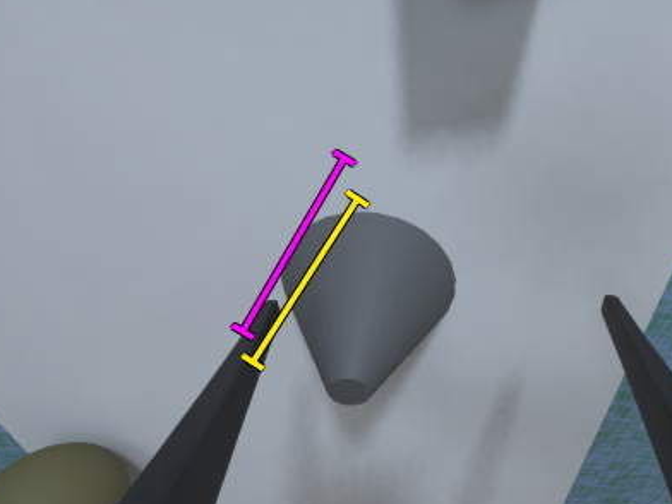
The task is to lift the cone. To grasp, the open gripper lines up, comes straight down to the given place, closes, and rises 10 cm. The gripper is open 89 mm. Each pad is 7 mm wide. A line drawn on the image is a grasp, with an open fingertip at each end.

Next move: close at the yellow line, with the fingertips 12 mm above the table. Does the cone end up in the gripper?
No.
